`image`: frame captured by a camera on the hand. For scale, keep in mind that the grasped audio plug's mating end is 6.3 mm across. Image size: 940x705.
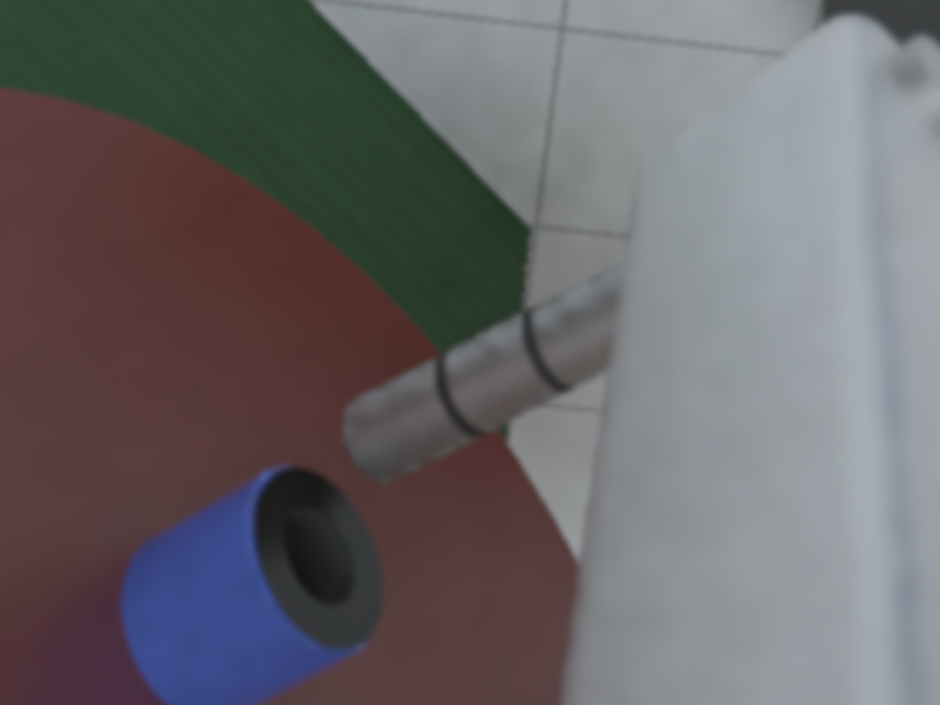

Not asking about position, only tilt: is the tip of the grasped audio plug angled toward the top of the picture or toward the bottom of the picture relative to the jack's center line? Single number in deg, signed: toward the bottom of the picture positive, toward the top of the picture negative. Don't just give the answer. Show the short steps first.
Tip at (362, 445)
20 mm back along its center line: (589, 329)
If it were straight, that would be at (583, 318)
The difference has a component of 12.6 px toward the bottom of the picture
At about 14.66 px/mm, that's 12.6 / 14.66 = 0.9 mm
Its tail end leans asin(0.9 / 20) = 3° that way, so its tip points toward the top of the picture
Answer: -3
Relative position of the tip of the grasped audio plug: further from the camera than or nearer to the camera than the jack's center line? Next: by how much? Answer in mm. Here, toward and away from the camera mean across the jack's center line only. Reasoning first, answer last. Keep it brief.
Tip at (362, 445), jack at (319, 556)
Gap along the axis ≈ 2.2 mm
Pushed straight in, it lands at (338, 459)
Its miss has a component of 60.6 px further from the camera
Scale that way ≈ 8.46 px/mm
Offset = 60.6 / 8.46 = 7.2 mm
Answer: 7.2 mm further
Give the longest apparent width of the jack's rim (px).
106
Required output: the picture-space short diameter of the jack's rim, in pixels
63
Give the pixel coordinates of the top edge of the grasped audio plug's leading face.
(349, 417)
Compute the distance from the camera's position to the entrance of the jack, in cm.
13.7 cm
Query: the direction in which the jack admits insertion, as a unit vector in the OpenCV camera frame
[-0.81, 0.51, 0.27]
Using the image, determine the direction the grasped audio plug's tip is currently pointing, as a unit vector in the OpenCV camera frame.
[-0.84, 0.48, 0.27]
